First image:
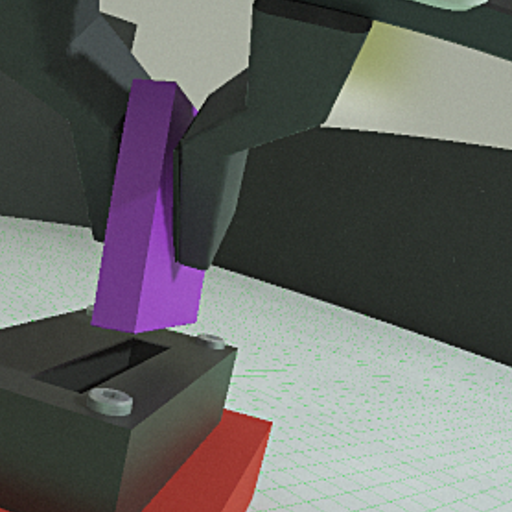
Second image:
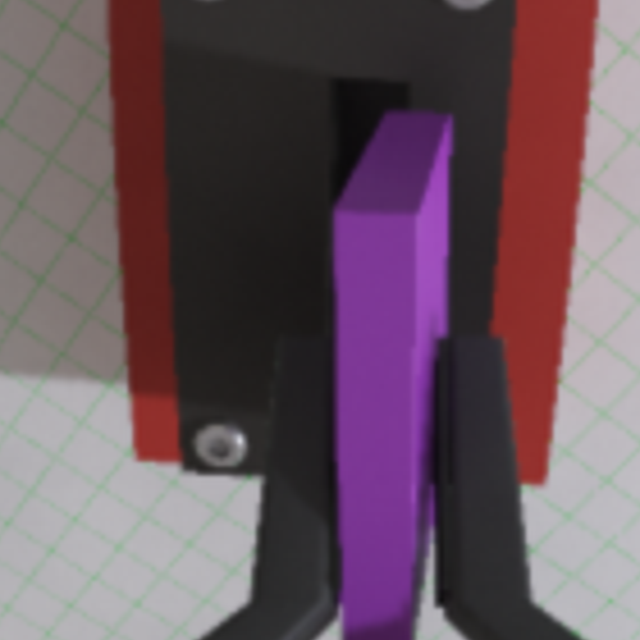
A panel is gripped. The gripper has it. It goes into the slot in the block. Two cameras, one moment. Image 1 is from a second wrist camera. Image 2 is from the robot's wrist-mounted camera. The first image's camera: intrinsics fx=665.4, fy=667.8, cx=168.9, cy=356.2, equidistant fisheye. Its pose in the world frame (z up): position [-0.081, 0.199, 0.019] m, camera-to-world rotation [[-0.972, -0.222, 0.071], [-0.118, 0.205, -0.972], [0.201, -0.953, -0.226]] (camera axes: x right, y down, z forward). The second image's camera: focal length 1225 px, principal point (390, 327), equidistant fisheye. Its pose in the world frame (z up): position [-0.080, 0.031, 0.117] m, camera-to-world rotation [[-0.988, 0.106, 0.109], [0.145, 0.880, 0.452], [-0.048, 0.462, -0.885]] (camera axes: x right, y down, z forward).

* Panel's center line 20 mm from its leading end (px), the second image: (396, 380)
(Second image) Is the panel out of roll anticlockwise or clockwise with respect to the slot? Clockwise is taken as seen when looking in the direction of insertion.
Anticlockwise
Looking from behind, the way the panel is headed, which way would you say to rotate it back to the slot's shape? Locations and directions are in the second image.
Clockwise.
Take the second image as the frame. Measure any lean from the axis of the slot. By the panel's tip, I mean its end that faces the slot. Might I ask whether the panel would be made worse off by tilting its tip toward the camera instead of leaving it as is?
No
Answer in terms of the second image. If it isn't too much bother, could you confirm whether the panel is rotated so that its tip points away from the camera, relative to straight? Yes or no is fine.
Yes
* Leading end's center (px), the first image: (152, 324)
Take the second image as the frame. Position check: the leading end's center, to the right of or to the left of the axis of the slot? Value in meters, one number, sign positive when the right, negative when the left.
0.0061
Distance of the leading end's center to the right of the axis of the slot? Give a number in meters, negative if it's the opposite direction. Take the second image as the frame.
0.0061
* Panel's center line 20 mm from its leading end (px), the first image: (172, 207)
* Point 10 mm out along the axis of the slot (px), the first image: (122, 304)
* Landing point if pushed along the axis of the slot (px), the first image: (143, 369)
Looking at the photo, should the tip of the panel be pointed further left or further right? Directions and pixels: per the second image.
It should be pointed further left.
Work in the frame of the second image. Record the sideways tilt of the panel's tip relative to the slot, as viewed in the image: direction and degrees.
Right, 4°
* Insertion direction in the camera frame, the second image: [0.05, -0.46, 0.89]
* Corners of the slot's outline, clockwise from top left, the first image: (30, 377), (133, 336), (170, 346), (80, 392)
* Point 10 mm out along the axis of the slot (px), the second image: (358, 306)
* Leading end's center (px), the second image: (415, 303)
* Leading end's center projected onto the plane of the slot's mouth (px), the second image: (417, 272)
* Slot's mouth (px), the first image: (111, 359)
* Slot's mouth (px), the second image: (364, 267)
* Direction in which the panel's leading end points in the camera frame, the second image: [0.11, -0.38, 0.92]
